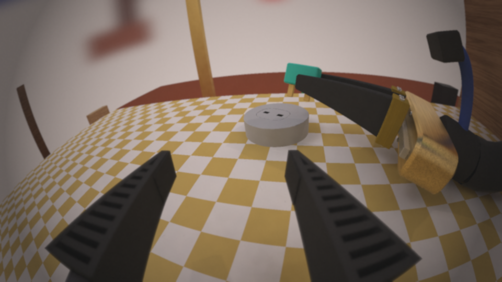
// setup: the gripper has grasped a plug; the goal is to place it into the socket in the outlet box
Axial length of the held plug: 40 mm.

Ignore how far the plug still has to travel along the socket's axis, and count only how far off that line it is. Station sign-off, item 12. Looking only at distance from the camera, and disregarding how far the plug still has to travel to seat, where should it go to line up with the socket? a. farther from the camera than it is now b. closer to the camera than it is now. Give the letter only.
a
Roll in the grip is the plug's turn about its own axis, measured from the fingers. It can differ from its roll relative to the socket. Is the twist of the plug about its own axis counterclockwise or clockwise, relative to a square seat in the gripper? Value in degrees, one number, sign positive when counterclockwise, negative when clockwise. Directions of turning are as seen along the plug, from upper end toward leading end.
-1
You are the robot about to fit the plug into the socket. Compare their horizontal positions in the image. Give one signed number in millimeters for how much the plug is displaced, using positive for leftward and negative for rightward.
-31.7 mm
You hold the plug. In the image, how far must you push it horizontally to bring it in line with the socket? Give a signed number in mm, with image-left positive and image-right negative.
+31.7 mm
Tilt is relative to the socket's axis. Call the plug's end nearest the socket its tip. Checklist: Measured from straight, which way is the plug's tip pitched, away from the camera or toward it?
The tip is pitched 14° toward the camera.
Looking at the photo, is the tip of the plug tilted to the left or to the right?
To the left.
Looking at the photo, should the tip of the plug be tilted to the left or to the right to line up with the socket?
To the right.
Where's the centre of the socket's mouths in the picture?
(273, 113)
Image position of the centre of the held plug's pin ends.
(297, 98)
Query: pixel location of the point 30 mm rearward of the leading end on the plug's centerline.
(303, 73)
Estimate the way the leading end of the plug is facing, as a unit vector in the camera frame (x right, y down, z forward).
[-0.17, 0.93, 0.32]
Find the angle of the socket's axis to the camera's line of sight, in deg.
68°
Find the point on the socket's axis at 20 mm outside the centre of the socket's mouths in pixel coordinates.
(271, 99)
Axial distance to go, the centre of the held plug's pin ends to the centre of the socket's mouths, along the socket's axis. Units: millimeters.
24.9 mm
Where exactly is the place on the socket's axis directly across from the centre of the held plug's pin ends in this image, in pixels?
(271, 95)
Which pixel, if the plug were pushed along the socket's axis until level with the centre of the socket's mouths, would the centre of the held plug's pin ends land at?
(298, 118)
